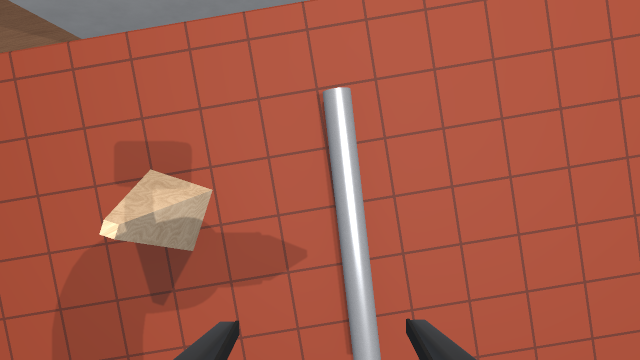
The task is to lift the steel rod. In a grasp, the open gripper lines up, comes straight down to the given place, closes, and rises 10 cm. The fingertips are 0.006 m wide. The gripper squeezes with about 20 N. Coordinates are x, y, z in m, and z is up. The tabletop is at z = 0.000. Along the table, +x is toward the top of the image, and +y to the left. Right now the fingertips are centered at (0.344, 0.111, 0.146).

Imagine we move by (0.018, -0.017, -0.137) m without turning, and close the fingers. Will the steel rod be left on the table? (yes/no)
no

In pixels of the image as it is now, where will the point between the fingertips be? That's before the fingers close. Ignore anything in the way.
(343, 228)

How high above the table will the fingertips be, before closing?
0.009 m

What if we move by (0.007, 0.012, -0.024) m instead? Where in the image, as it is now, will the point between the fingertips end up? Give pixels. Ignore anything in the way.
(297, 291)

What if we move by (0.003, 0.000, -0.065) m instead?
(322, 273)

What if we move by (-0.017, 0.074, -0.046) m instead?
(187, 319)
